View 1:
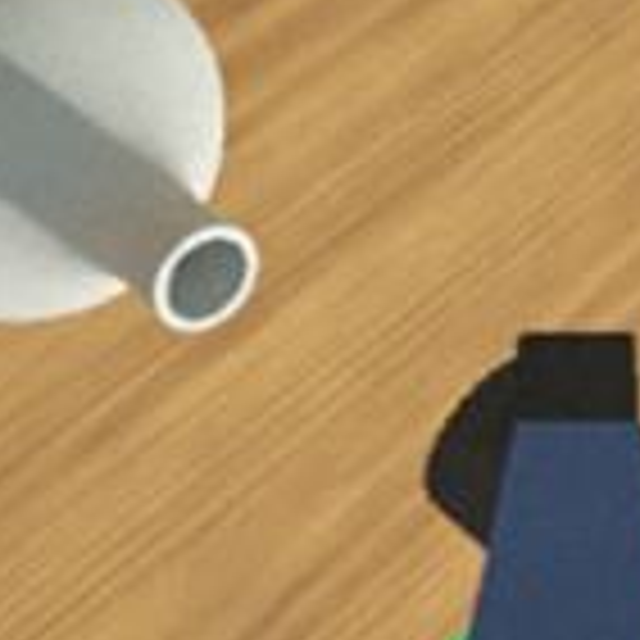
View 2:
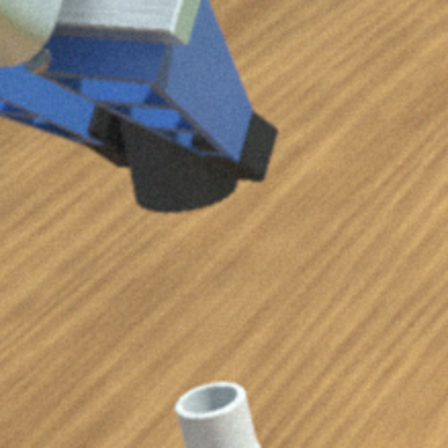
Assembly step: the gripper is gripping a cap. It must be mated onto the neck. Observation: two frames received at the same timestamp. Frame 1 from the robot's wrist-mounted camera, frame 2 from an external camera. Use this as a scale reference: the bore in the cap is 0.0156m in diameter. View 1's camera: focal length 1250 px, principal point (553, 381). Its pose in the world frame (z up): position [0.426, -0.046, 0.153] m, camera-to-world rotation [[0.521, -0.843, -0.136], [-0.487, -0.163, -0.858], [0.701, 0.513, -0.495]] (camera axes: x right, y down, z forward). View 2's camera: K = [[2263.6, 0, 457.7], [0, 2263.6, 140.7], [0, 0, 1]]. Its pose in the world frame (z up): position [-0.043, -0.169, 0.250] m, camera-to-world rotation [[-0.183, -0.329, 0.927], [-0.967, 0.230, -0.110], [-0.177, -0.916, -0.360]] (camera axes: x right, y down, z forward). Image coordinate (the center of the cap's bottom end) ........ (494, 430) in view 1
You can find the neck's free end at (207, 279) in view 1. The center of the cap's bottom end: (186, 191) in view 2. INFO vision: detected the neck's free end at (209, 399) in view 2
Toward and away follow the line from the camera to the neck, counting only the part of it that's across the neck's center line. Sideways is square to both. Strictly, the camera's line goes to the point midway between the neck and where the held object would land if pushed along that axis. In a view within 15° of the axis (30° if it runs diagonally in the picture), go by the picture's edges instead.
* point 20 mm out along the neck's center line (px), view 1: (302, 359)
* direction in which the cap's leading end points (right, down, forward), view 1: [-0.71, -0.55, 0.44]
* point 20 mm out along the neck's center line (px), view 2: (188, 315)
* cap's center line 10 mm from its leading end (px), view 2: (179, 147)
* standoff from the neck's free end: 44.6 mm
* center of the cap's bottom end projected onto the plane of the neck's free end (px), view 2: (232, 380)
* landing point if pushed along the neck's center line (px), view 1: (262, 248)
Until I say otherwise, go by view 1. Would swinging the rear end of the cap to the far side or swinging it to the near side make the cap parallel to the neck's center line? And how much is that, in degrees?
near side, 4 degrees
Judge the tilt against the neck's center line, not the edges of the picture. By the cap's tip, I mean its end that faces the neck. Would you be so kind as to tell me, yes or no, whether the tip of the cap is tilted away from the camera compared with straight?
No
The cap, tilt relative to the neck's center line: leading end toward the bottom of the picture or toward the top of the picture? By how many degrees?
up, 1 degree
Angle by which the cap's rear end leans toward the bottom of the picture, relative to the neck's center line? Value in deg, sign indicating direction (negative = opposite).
1
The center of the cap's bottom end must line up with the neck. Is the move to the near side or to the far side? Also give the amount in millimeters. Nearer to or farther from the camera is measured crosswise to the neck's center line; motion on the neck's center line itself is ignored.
near side, 3.7 mm
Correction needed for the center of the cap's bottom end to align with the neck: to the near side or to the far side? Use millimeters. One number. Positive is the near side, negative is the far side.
3.7
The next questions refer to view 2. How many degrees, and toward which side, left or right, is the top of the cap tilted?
3 degrees, right
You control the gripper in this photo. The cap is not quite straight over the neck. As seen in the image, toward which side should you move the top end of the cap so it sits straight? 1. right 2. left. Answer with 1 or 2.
2
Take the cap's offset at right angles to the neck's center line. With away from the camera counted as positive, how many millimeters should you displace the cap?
-6.3 mm
